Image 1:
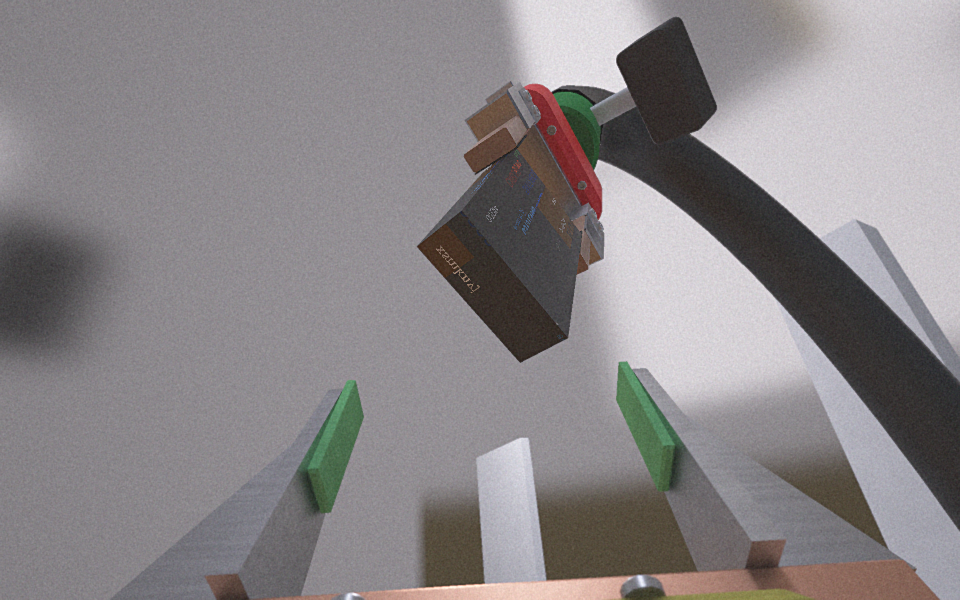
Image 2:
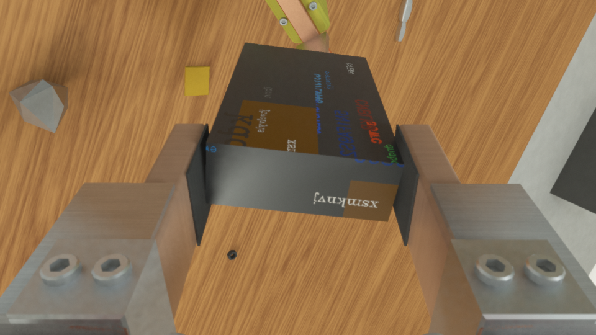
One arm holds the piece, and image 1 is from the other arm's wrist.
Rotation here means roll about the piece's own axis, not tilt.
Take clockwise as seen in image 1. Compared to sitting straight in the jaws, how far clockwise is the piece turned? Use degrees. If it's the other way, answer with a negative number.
-7

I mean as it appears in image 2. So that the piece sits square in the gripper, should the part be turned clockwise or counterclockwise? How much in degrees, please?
counterclockwise, 7 degrees
